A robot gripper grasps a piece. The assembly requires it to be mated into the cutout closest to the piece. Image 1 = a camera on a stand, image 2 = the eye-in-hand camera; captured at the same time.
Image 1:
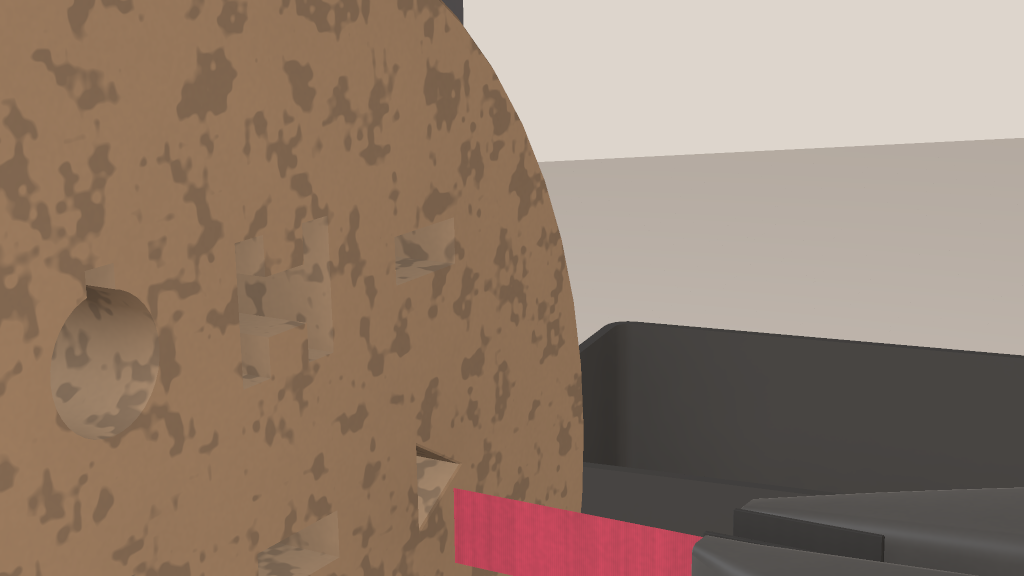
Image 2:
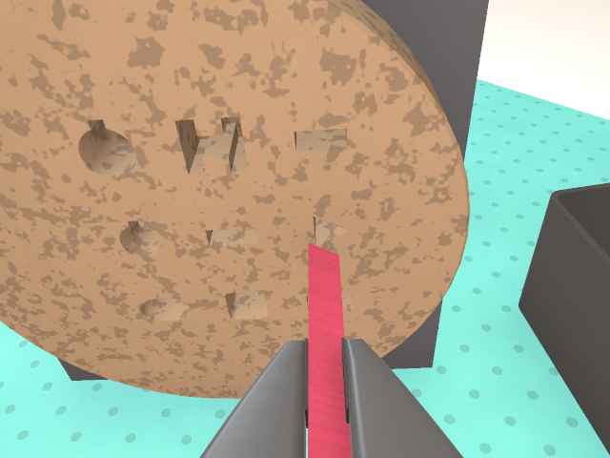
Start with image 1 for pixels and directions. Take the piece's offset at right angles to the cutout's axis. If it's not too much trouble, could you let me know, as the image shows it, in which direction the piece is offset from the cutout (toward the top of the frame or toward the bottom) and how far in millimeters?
Toward the bottom of the frame, 4 mm
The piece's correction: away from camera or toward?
Away from the camera.
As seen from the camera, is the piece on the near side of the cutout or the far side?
near
